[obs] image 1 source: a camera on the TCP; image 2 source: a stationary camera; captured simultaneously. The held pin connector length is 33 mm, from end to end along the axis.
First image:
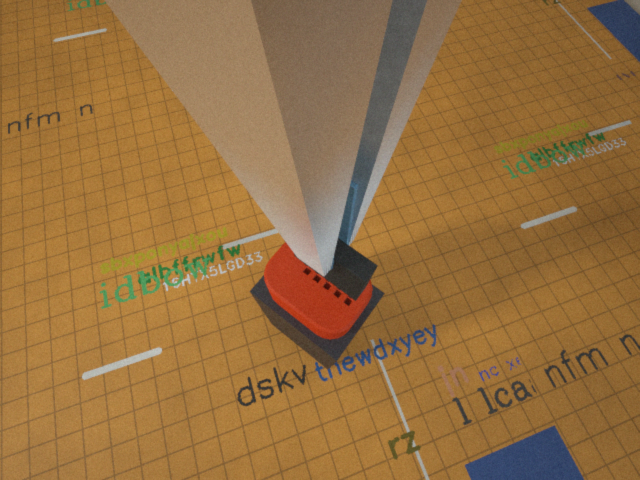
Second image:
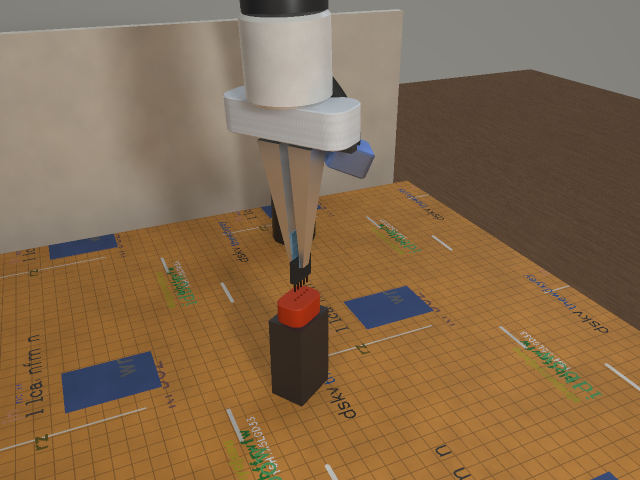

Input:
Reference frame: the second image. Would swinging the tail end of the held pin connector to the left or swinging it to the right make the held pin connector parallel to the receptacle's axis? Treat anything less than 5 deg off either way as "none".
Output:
none
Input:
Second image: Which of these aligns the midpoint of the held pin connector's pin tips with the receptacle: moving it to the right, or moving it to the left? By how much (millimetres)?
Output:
0.0 mm
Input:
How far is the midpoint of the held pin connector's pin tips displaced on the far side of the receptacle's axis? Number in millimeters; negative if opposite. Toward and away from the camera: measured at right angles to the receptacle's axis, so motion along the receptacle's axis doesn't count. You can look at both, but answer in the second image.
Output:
0.0
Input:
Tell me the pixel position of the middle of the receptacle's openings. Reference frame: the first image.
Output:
(327, 285)
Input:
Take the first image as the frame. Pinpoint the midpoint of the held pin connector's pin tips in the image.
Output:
(328, 279)
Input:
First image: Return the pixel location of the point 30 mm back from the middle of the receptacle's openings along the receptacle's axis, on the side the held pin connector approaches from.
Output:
(331, 260)
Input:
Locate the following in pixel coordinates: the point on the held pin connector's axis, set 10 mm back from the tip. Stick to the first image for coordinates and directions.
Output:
(329, 271)
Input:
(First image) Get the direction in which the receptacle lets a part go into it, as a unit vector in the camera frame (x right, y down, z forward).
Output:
[-0.01, 0.38, 0.93]
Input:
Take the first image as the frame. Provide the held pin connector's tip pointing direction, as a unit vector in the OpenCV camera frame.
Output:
[-0.01, 0.38, 0.93]
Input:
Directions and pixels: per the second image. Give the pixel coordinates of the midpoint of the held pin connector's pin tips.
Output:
(301, 286)
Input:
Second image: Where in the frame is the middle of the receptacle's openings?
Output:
(301, 294)
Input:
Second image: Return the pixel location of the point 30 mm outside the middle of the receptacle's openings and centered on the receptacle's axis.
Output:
(300, 267)
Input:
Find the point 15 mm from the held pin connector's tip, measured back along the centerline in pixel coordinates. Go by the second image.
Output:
(300, 273)
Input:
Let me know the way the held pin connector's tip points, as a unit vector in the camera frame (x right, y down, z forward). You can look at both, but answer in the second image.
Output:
[0.00, 0.89, 0.46]
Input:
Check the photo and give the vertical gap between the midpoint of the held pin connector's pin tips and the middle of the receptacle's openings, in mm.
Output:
8.9
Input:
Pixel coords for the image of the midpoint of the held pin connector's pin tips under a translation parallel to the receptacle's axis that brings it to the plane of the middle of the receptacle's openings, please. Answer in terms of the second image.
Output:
(301, 294)
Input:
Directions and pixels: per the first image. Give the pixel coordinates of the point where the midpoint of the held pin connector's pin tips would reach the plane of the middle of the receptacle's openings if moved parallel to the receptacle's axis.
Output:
(327, 286)
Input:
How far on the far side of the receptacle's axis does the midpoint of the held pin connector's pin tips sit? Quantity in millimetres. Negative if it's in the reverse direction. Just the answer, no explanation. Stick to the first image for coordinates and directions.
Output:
0.0
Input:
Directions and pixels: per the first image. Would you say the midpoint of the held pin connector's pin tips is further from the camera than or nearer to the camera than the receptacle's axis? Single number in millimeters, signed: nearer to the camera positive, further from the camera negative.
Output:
0.0
